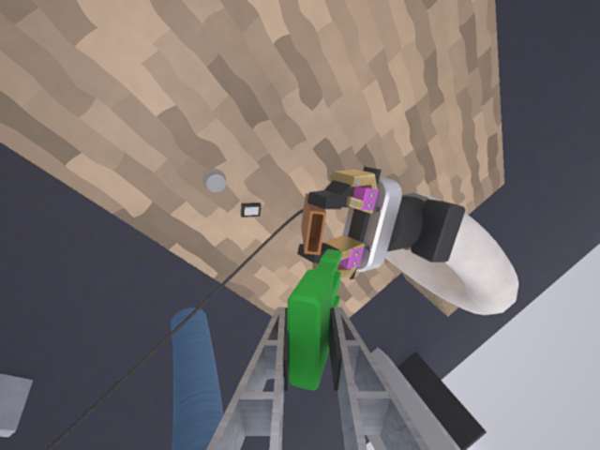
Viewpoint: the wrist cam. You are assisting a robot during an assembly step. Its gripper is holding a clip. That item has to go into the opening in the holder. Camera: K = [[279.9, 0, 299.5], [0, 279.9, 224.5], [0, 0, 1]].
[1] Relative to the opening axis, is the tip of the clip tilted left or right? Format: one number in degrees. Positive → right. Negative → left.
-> 18
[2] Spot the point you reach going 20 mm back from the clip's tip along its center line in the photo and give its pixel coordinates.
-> [324, 297]
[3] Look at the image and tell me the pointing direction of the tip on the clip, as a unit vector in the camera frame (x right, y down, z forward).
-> [0.29, -0.25, 0.92]
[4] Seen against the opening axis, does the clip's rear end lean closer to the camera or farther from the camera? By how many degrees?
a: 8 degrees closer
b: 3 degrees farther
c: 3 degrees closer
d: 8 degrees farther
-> a
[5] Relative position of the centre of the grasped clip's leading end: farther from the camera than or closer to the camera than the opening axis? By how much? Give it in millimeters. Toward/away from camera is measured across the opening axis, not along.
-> 4 mm closer
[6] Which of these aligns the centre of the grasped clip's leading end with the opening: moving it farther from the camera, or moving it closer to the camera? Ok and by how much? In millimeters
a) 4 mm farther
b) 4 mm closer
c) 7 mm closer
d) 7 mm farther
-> a
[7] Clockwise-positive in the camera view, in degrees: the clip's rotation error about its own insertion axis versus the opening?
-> -7°
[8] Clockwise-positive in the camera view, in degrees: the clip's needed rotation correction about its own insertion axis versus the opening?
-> 7°
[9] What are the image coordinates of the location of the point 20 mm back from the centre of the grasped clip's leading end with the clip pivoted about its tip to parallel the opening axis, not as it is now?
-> [341, 300]
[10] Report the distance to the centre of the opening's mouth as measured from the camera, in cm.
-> 19.3 cm
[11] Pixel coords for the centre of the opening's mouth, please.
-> [315, 233]
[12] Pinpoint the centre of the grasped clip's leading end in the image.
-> [333, 275]
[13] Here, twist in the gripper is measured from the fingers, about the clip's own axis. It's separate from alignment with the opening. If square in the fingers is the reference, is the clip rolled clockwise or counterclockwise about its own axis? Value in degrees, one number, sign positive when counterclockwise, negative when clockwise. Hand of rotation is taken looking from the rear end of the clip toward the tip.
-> 0
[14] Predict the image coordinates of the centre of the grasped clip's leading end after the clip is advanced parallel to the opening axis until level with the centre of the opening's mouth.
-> [318, 227]
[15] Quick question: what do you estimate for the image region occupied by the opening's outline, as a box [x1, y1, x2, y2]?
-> [307, 213, 323, 252]
